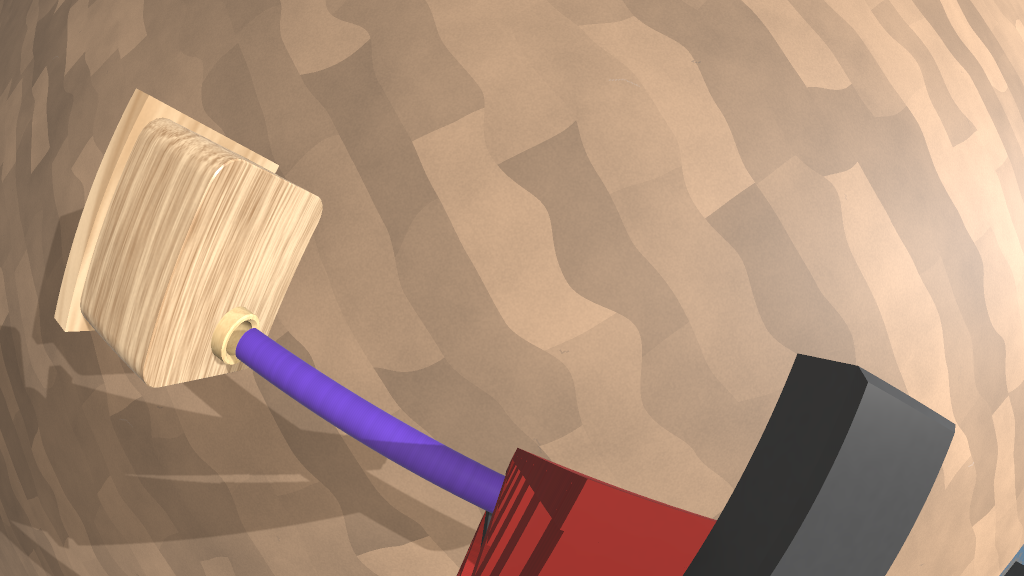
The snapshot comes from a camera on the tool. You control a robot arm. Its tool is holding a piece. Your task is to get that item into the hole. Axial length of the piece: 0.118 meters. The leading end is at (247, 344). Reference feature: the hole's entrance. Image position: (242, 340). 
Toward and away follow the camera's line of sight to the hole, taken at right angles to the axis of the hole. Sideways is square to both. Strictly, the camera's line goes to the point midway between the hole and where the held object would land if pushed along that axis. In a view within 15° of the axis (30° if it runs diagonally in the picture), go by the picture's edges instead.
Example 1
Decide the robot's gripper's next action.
It's lined up and straight, so slide it straight in.
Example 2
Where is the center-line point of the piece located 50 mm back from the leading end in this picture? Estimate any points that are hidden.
(408, 447)
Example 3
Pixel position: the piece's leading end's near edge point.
(240, 338)
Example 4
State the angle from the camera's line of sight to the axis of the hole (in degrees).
60 deg
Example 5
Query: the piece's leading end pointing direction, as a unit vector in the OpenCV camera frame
[-0.89, -0.46, 0.05]
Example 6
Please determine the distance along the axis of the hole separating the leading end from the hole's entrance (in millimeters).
2 mm
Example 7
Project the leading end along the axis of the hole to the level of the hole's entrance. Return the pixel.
(242, 340)
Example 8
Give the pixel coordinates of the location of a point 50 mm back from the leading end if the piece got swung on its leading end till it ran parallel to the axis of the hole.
(408, 447)
